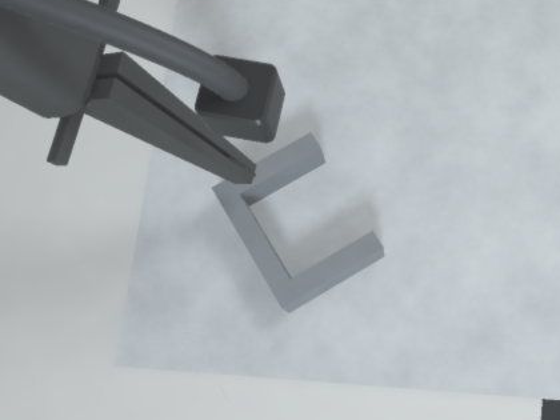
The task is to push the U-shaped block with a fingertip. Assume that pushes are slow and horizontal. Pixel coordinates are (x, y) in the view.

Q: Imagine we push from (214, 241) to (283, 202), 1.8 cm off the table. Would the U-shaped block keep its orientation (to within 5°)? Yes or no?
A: No
